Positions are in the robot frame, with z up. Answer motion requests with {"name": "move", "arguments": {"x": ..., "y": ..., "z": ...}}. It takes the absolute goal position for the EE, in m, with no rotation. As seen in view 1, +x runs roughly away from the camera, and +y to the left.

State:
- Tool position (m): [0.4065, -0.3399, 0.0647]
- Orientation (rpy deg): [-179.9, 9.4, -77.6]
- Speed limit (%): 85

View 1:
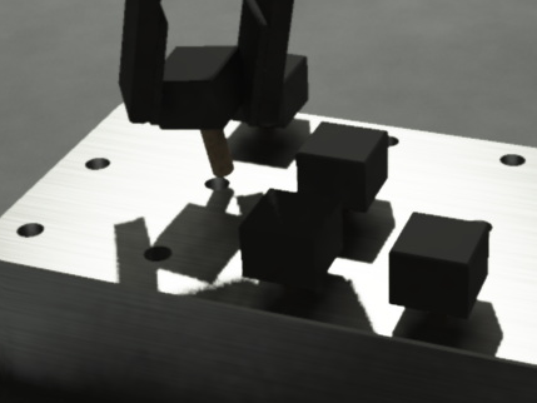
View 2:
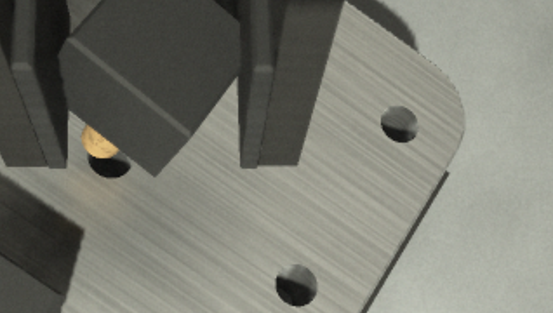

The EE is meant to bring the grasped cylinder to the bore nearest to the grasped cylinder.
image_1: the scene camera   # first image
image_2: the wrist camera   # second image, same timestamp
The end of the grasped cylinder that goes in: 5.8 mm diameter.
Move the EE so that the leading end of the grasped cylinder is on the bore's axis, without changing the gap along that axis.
{"name": "move", "arguments": {"x": 0.4071, "y": -0.3379, "z": 0.0647}}
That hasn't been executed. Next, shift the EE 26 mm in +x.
{"name": "move", "arguments": {"x": 0.4325, "y": -0.3399, "z": 0.0647}}
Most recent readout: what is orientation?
[-179.9, 9.4, -77.6]
